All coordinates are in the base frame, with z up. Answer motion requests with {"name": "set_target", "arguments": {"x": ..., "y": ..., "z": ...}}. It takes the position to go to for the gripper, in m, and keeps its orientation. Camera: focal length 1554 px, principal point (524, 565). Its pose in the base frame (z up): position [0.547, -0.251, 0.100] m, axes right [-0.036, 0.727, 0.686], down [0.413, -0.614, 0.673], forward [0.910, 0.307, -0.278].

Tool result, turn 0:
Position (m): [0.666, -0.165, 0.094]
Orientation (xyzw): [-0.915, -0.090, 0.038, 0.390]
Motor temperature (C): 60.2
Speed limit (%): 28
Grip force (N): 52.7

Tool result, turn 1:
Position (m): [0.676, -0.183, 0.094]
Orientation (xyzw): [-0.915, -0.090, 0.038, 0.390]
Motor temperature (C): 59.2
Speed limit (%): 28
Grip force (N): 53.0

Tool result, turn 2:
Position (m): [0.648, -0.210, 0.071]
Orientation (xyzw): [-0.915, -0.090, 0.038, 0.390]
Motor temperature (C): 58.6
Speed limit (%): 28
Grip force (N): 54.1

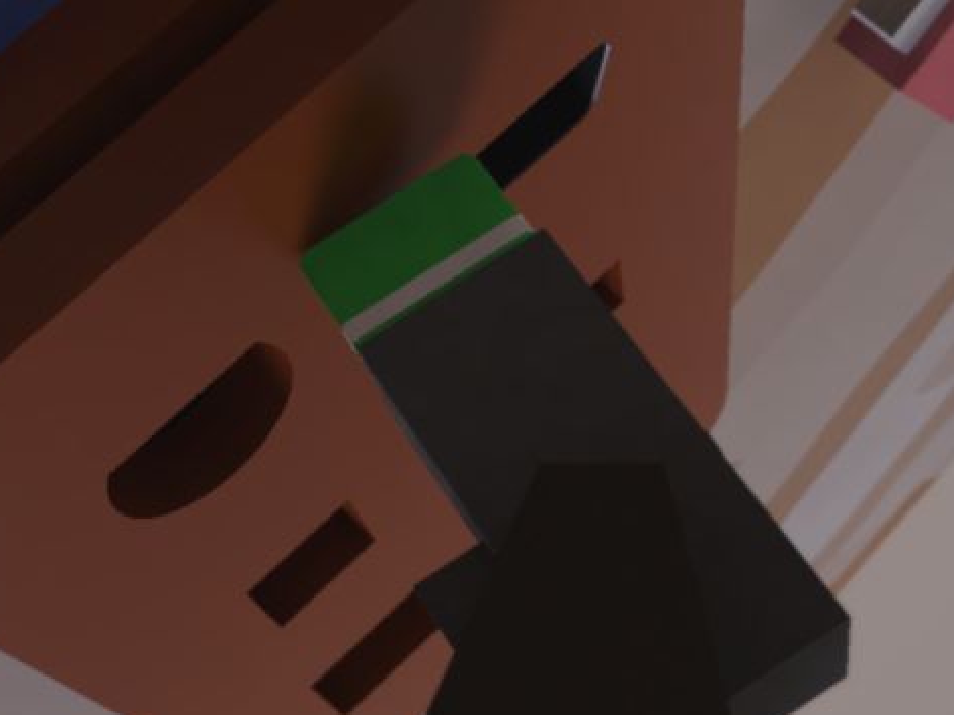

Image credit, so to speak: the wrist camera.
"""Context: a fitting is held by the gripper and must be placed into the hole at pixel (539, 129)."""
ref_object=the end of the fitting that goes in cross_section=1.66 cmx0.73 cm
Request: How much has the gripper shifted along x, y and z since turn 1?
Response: [-0.028, -0.027, -0.023]
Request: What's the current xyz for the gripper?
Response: [0.648, -0.210, 0.071]
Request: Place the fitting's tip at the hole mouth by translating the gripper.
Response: {"name": "set_target", "arguments": {"x": 0.653, "y": -0.191, "z": 0.069}}
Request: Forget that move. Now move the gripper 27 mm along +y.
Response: {"name": "set_target", "arguments": {"x": 0.648, "y": -0.183, "z": 0.071}}
